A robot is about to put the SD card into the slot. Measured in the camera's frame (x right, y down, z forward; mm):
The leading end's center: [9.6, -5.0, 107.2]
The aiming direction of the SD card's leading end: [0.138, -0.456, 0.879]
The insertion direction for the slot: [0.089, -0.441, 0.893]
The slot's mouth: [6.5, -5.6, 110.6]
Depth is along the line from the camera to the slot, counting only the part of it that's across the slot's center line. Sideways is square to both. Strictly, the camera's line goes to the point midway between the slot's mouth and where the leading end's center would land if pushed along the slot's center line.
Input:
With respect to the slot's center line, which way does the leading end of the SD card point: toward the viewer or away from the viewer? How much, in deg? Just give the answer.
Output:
Toward, 1°

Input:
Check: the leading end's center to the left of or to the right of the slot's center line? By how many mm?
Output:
Right, 3 mm

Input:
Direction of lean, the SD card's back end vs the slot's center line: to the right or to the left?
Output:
Left

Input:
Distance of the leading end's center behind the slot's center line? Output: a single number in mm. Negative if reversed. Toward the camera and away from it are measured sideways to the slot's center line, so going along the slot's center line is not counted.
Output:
-1
